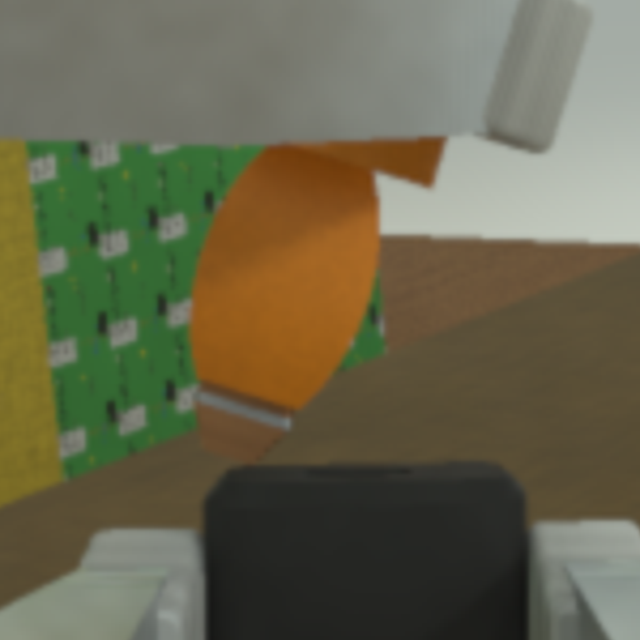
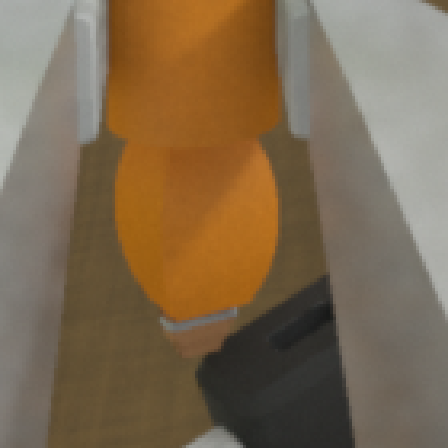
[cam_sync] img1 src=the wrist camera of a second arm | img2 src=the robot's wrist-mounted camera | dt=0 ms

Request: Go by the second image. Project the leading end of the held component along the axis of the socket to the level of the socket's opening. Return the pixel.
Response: (201, 357)

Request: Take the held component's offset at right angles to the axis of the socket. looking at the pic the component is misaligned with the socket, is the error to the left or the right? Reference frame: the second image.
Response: to the left

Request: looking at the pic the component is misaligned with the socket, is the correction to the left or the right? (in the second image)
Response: to the right

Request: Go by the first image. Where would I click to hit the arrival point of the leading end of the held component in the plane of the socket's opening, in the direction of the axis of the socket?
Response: (228, 466)

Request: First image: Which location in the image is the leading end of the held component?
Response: (228, 456)

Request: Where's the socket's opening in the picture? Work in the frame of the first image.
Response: (357, 472)

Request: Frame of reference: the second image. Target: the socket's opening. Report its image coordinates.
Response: (304, 324)

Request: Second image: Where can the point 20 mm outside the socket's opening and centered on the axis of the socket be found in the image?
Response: (244, 154)

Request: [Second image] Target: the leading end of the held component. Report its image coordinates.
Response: (198, 350)

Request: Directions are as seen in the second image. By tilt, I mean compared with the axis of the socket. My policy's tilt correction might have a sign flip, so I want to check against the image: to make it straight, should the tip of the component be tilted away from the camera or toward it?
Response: The tip should be tilted away from the camera.

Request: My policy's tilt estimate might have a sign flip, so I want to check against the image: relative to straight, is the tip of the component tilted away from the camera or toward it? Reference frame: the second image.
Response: The tip is tilted toward the camera.

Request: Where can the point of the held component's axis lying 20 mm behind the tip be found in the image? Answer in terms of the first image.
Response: (307, 207)

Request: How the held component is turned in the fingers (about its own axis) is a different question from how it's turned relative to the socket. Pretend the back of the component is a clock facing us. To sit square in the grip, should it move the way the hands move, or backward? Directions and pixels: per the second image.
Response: It should move the way the hands move, 27°.

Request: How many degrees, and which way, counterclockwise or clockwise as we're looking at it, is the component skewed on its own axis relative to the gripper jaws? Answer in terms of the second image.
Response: 27 degrees counterclockwise

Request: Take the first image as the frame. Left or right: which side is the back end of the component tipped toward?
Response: Right

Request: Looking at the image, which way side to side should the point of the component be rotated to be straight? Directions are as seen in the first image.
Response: Right

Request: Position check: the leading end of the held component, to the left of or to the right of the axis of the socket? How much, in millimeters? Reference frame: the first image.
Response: Left, 10 mm

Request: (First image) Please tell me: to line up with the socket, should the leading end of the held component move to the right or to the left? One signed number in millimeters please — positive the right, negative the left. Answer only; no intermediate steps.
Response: 10
